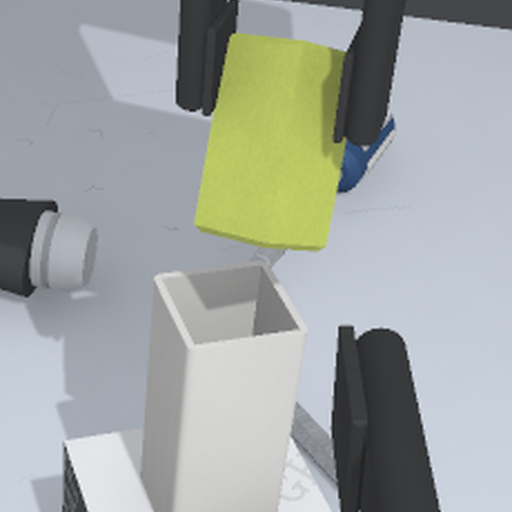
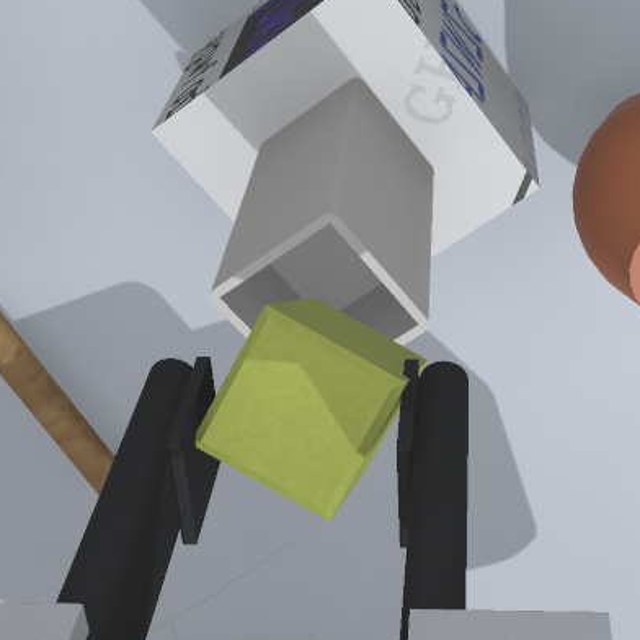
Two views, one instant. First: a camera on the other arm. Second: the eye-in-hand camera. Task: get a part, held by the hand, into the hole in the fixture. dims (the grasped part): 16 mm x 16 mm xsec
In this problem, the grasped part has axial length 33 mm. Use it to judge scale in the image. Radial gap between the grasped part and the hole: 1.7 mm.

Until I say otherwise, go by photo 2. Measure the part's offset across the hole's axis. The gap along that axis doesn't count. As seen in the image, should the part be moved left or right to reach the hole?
Left
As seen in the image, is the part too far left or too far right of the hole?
Too far right
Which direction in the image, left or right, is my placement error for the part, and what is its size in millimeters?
Right, 4.4 mm
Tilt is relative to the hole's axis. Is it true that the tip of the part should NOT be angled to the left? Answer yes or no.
no
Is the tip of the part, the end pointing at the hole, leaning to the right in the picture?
Yes
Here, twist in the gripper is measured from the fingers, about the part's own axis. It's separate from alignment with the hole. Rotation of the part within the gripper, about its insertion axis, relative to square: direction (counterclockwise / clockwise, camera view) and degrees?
clockwise, 29°
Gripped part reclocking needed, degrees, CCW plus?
+29°
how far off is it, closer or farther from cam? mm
farther, 0.6 mm
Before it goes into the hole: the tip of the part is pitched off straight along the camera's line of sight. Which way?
Away from the lens
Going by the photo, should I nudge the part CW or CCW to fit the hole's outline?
Nudge it 26° CW.
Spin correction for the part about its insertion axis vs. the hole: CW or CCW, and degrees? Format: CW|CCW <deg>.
CW 26
